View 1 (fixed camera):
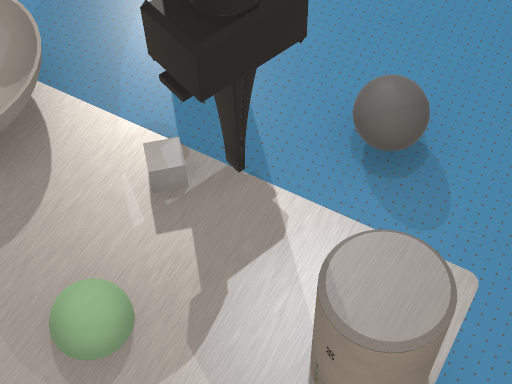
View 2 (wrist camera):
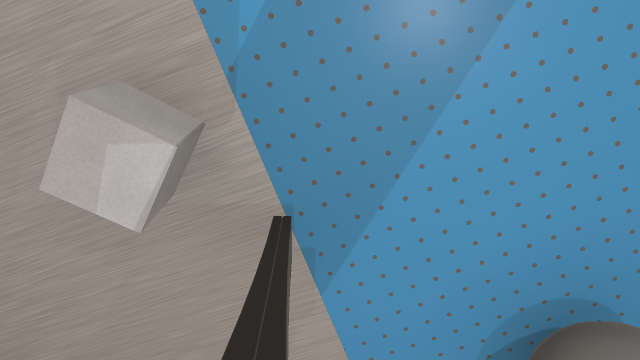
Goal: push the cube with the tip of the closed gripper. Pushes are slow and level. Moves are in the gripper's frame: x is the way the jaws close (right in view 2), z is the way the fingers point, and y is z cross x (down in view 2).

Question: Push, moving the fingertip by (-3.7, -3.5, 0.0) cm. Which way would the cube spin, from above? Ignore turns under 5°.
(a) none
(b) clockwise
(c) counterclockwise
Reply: c
